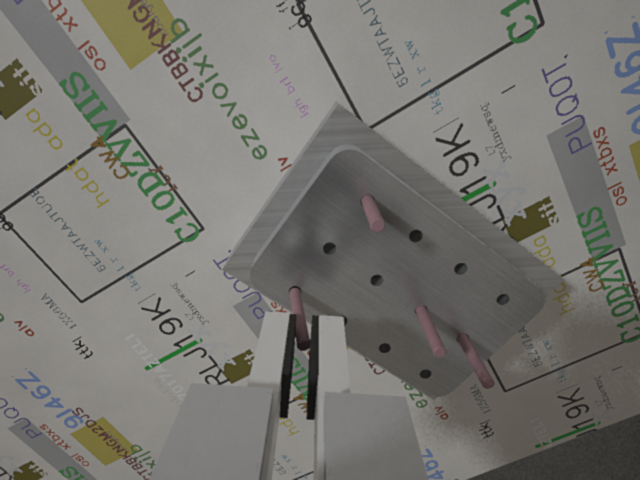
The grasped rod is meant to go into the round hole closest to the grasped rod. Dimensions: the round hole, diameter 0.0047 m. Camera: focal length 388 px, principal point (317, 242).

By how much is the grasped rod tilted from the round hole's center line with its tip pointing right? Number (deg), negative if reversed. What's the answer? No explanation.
-8

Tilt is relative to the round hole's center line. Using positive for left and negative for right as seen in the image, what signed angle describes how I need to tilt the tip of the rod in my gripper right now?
-8°

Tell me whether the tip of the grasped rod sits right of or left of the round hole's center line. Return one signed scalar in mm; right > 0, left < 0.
-0.1

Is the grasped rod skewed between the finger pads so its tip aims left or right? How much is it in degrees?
Left, 8°
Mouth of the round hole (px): (295, 291)
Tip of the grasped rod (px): (294, 292)
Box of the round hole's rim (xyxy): [288, 285, 301, 297]
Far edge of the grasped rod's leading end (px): (294, 297)
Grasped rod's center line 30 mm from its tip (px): (303, 343)
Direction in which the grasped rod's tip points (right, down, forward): [-0.14, -0.38, 0.91]
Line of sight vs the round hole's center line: 29°

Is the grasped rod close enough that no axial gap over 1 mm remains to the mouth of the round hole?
Yes
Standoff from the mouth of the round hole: 0.4 mm
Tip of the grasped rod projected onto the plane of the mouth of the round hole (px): (295, 291)
